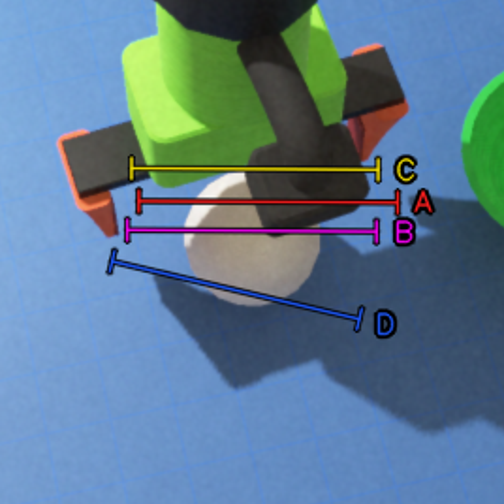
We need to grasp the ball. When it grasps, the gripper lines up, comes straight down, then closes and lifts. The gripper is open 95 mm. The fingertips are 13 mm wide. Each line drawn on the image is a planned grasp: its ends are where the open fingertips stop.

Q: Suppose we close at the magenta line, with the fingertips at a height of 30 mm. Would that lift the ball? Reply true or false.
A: true
